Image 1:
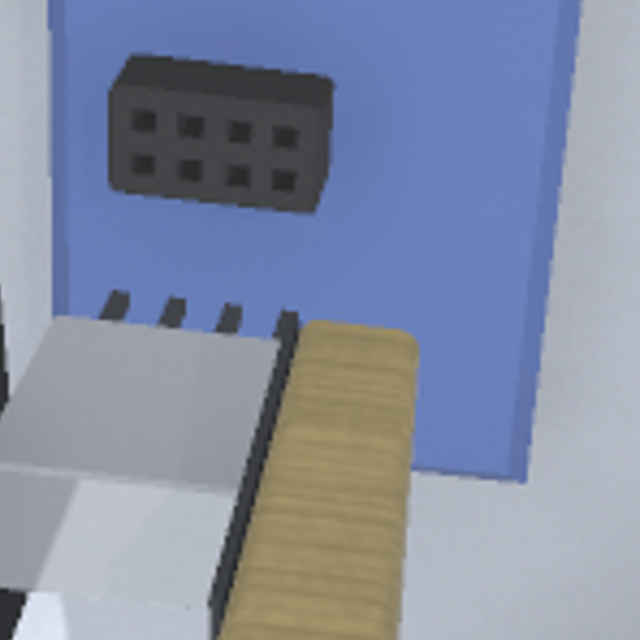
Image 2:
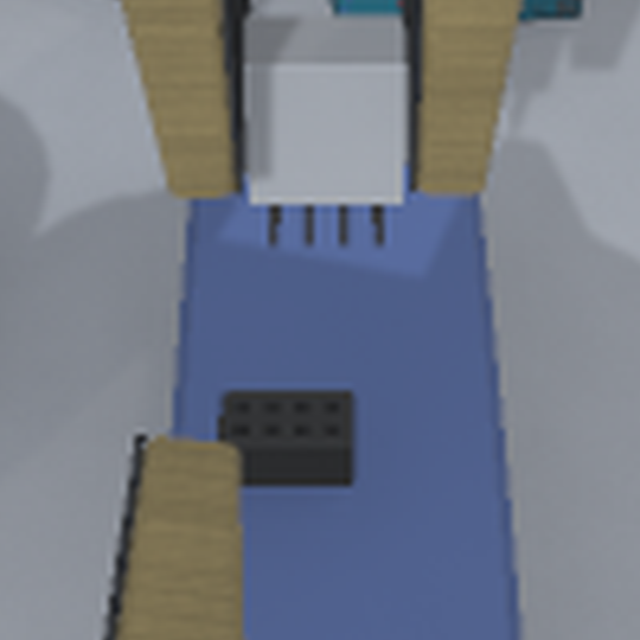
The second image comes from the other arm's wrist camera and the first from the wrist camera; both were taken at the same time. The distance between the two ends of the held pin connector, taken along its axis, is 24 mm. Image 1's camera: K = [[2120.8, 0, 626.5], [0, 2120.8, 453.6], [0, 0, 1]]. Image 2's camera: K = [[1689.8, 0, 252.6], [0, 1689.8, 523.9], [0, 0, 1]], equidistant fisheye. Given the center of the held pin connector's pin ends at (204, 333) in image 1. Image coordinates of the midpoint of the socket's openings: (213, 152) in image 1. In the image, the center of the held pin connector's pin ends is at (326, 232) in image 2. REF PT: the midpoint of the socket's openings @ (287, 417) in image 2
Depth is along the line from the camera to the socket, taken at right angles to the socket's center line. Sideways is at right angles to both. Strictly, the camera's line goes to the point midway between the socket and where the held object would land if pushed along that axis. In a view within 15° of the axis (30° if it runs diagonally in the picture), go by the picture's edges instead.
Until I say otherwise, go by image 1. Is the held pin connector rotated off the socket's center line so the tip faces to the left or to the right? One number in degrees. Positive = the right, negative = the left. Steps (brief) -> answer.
Tip at (204, 333)
20 mm back along its center line: (137, 500)
If it were straight, that would be at (139, 499)
The difference has a component of 1.4 px to the left
At about 18.64 px/mm, that's 1.4 / 18.64 = 0.1 mm
Its rear end leans asin(0.1 / 20) = 0° that way
=> 0
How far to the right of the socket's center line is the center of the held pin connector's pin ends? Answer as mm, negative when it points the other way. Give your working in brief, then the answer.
Tip at (204, 333), socket at (213, 152)
Gap along the axis ≈ 28.5 mm
Pushed straight in, it lands at (273, 159)
Its miss has a component of 57.8 px to the right
Scale that way ≈ 13.76 px/mm
Offset = 57.8 / 13.76 = 4.2 mm
=> 4.2
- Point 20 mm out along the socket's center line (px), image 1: (160, 267)
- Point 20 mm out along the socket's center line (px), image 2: (284, 291)
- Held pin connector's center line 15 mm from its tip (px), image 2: (325, 117)
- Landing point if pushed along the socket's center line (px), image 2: (326, 417)
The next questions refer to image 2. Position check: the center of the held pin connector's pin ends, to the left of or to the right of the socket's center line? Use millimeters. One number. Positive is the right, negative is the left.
4.5
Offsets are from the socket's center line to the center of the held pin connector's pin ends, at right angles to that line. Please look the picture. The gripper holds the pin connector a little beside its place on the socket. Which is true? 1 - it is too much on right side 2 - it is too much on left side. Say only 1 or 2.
1
